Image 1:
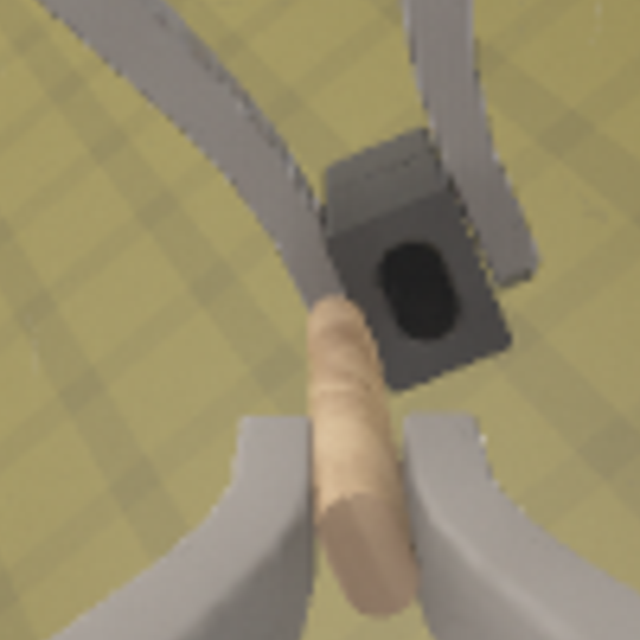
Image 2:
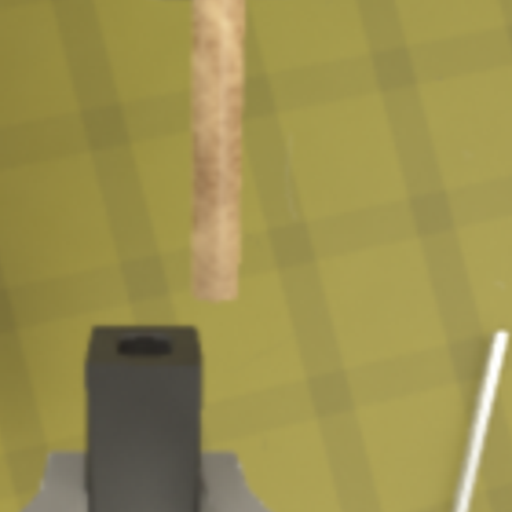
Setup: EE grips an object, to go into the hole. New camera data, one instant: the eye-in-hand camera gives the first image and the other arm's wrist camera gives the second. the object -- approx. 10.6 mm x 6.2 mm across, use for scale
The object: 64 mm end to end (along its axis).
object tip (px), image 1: [343, 341]
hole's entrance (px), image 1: [419, 293]
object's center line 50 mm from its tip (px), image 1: [361, 495]
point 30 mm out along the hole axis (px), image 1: [436, 367]
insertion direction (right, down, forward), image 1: [-0.01, -0.33, 0.94]
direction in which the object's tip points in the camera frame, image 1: [-0.03, -0.32, 0.95]
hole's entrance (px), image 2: [144, 344]
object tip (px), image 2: [214, 292]
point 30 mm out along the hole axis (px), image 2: [145, 118]
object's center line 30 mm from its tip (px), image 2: [217, 55]
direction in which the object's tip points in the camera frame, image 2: [0.02, 0.92, 0.40]
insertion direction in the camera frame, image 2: [0.00, 0.92, 0.40]
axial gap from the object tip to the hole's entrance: 7.5 mm
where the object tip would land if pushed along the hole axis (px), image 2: [212, 344]
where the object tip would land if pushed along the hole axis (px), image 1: [342, 324]
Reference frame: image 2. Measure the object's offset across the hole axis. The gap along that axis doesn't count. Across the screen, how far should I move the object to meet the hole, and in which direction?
9.6 mm to the left
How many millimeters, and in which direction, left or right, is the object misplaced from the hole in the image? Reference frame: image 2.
9.6 mm, right
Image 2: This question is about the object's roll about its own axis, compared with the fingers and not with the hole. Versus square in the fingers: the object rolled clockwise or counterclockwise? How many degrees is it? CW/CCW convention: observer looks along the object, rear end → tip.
counterclockwise, 23°
